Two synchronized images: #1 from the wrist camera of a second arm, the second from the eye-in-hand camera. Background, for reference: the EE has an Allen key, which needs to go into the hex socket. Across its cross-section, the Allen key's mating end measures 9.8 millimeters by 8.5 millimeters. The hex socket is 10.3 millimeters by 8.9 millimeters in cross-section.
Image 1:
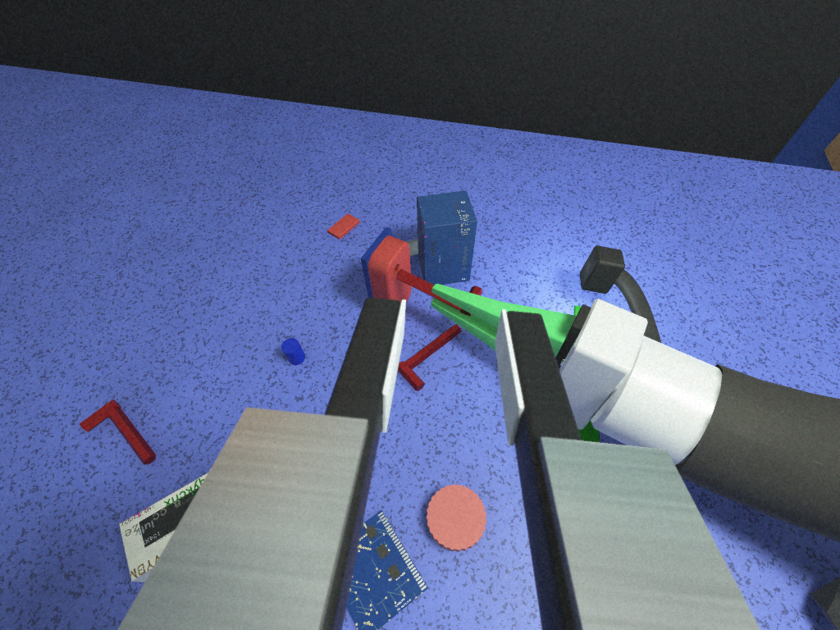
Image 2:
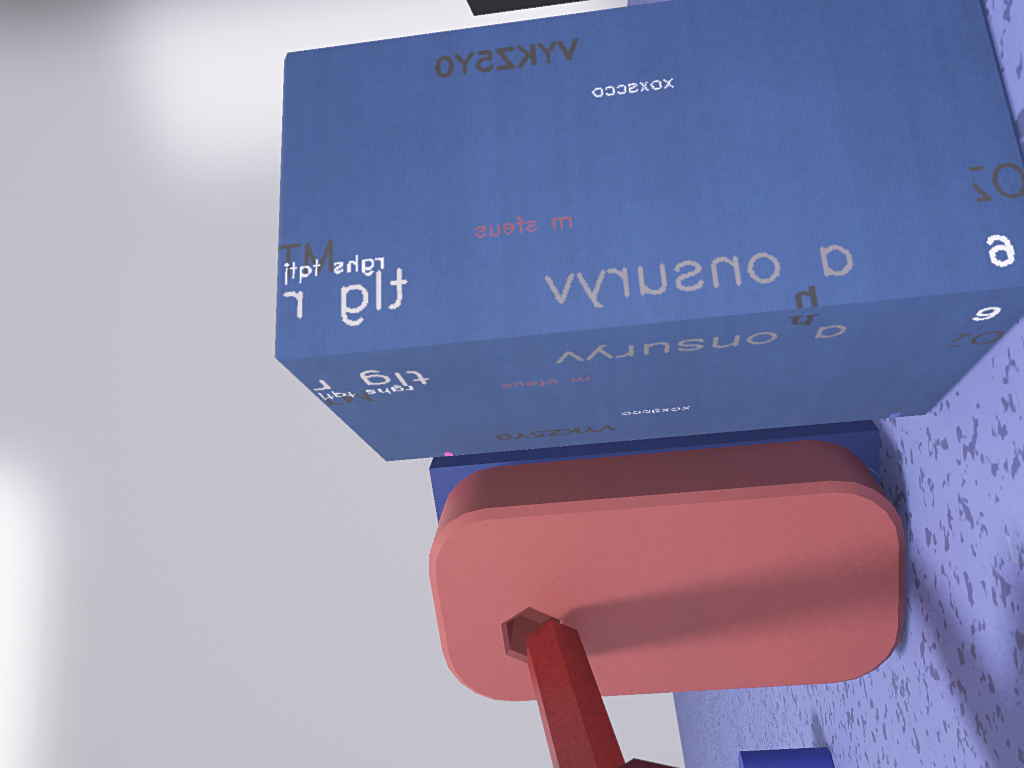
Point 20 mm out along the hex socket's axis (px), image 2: (527, 717)
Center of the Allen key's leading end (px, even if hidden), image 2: (551, 644)
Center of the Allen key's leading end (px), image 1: (398, 273)
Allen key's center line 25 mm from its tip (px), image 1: (426, 287)
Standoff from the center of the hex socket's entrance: 0.22 cm

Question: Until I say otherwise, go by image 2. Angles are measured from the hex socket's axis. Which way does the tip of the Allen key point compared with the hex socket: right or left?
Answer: Left
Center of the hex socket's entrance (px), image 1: (396, 270)
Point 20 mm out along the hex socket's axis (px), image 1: (418, 279)
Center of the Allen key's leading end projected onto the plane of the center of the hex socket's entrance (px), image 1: (396, 272)
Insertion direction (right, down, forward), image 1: [-0.88, -0.38, 0.28]
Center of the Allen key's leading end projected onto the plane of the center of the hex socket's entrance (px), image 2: (552, 636)

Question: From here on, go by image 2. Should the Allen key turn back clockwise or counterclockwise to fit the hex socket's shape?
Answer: counterclockwise

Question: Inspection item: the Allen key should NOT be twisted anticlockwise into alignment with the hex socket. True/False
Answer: False

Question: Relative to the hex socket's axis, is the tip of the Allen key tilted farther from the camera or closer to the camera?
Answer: Farther
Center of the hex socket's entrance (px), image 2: (534, 637)

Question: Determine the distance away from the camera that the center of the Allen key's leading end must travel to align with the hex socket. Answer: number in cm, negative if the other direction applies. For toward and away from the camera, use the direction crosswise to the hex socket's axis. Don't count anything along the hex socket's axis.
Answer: 0.04
